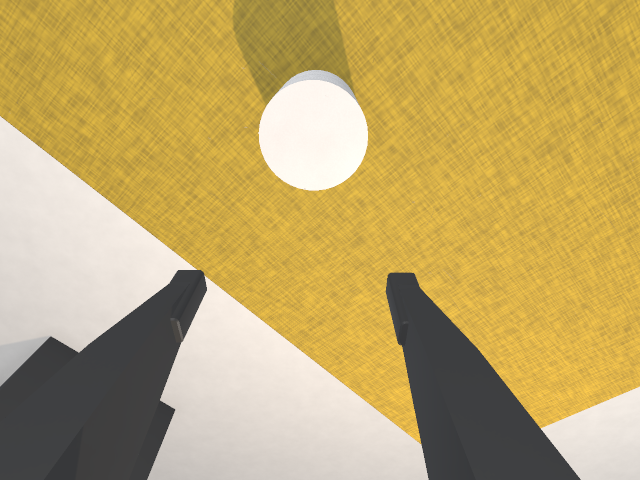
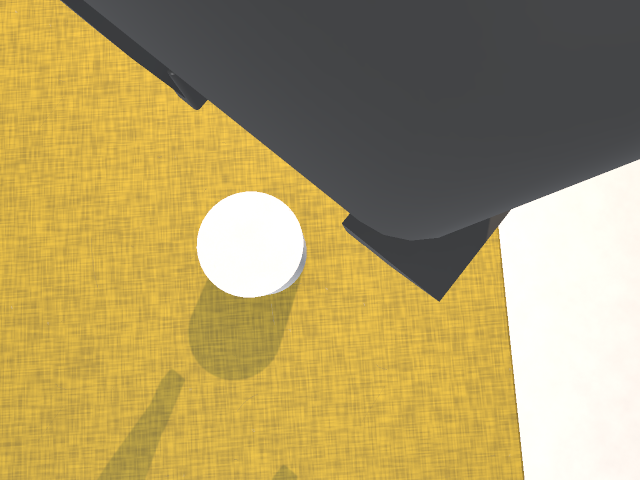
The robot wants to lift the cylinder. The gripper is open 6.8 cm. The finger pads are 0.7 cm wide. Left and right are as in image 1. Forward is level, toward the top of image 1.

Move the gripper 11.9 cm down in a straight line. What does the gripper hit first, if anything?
Nothing
